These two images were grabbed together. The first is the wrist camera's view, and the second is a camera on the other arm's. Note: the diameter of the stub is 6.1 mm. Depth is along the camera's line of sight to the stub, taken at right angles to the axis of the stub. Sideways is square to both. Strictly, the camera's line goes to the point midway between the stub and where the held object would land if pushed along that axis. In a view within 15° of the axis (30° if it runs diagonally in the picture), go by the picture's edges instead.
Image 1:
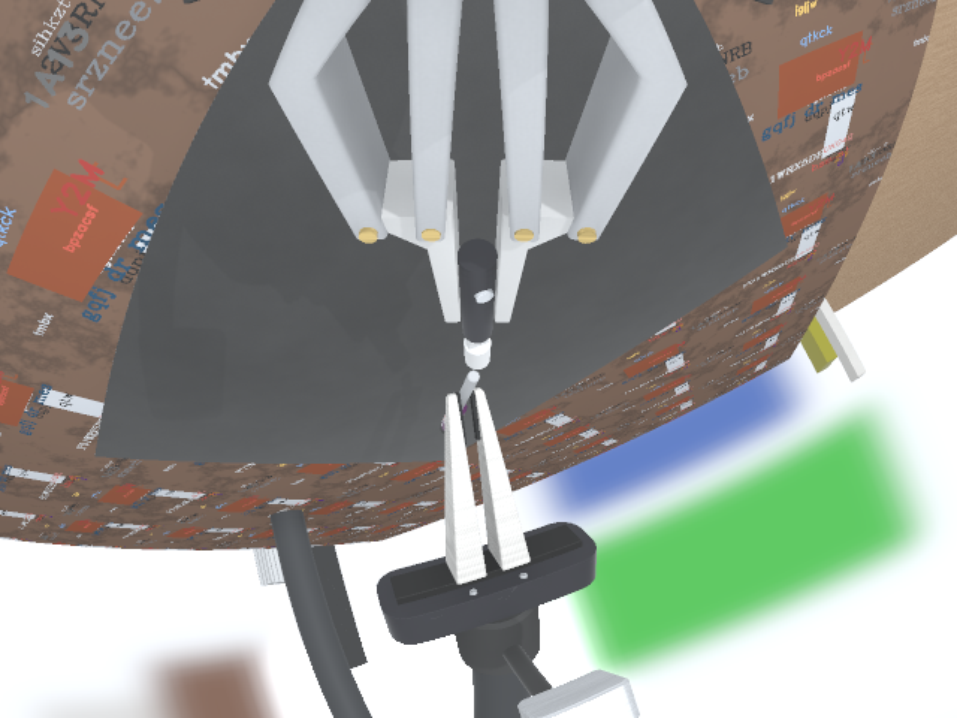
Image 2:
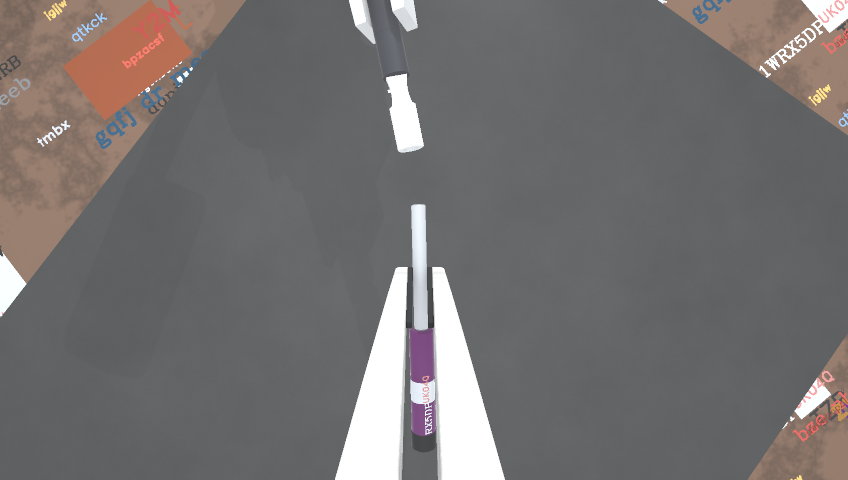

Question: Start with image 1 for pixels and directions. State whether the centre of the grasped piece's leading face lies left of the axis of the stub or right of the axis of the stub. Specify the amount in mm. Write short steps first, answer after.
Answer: Leading end at (477, 358), stub at (473, 375)
Gap along the axis ≈ 23.7 mm
Pushed straight on, it lands at (468, 376)
Its miss has a component of 4.5 px left
Scale that way ≈ 2.04 px/mm
Offset = 4.5 / 2.04 = 2.2 mm
Answer: 2.2 mm left
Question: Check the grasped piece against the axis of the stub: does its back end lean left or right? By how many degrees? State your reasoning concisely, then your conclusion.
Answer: Leading end at (477, 358)
50 mm back along its center line: (477, 306)
If it were straight, that would be at (502, 304)
The difference has a component of 21.8 px left
At about 2.87 px/mm, that's 21.8 / 2.87 = 7.6 mm
Its back end leans asin(7.6 / 50) = 9° that way, so its leading end points right
Answer: 9 degrees left
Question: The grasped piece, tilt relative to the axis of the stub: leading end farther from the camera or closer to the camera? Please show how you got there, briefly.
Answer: Leading end at (477, 358)
50 mm back along its center line: (477, 306)
If it were straight, that would be at (502, 304)
The difference has a component of 11.6 px closer to the camera
At about 2.46 px/mm, that's 11.6 / 2.46 = 4.7 mm
Its back end leans asin(4.7 / 50) = 5° that way, so its leading end points farther from the camera
Answer: farther
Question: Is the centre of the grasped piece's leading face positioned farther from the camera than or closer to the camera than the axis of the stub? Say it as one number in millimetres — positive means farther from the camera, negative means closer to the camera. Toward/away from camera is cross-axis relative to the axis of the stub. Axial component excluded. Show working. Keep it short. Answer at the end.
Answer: Image 1: leading end at (477, 358), stub at (473, 375)
Image 2: leading end at (411, 148), stub at (418, 204)
Let g be the gap along the axis, d the offset away from image 1's camera, and s the offset to the right in image 1
s ≈ -2.2 mm
In image 1 it looks 7.8 mm out along the axis: 0.38 g + 0.93 d + 0.01 s = 7.8
In image 2 it looks 23.7 mm out along the axis: 1.0 g - 0.02 d + 0.01 s = 23.7
Solving: g = 23.7 mm, d = -1.3 mm
Answer: -1.3
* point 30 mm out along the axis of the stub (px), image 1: (485, 352)
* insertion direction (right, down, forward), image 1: [-0.18, 0.37, 0.91]
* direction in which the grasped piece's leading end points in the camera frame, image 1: [0.00, 0.36, 0.93]
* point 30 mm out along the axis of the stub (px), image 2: (416, 133)
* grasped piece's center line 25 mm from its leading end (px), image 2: (399, 90)
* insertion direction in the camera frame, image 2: [0.02, 1.00, 0.07]
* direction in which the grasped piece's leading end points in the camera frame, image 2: [0.20, 0.98, 0.04]
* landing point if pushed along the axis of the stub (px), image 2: (412, 204)
